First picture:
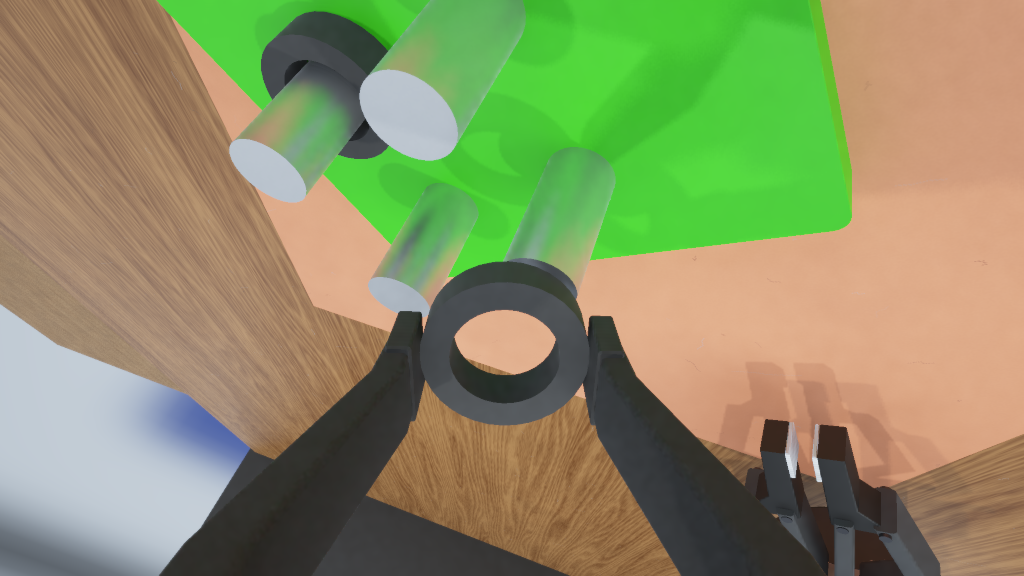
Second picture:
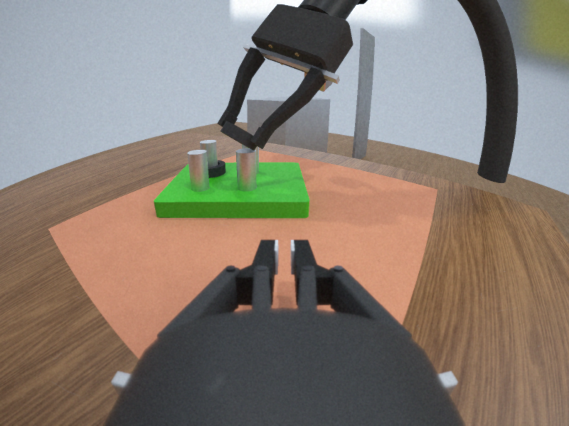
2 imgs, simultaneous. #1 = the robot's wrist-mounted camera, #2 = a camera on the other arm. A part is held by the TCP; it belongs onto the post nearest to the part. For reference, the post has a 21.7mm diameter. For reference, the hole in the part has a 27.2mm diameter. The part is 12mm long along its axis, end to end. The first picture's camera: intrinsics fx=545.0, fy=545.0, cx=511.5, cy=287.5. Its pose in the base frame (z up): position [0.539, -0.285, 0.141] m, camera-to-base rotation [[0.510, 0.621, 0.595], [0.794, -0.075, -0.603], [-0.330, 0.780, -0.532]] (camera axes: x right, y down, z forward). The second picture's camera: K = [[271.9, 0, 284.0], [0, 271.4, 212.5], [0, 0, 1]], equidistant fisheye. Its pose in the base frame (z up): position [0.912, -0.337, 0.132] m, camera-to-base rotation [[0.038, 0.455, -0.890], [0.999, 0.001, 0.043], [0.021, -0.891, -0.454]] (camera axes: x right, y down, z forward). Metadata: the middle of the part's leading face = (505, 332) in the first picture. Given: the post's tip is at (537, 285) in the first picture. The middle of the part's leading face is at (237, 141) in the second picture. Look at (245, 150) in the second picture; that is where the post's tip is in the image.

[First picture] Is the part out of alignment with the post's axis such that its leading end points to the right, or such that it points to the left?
Left
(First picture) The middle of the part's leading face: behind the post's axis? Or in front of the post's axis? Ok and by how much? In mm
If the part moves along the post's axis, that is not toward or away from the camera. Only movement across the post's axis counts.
Behind, 9.1 mm
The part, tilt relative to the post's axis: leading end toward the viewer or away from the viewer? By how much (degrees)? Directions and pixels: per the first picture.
Away, 33°
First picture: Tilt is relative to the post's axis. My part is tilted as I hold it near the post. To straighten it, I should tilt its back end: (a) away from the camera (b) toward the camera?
a
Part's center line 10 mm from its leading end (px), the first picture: (504, 353)
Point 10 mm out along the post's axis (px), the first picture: (525, 316)
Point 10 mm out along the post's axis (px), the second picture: (245, 141)
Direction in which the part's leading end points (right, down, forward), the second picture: [-0.51, 0.85, 0.12]
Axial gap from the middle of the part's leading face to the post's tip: 11.8 mm
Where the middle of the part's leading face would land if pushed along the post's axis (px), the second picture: (237, 151)
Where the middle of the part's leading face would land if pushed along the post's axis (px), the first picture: (519, 297)
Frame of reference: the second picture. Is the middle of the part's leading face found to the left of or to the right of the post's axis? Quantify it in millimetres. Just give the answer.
Left, 9.0 mm
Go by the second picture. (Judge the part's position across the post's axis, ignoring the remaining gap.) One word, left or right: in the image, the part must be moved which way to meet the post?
right
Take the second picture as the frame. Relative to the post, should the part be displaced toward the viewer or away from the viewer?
Away from the viewer
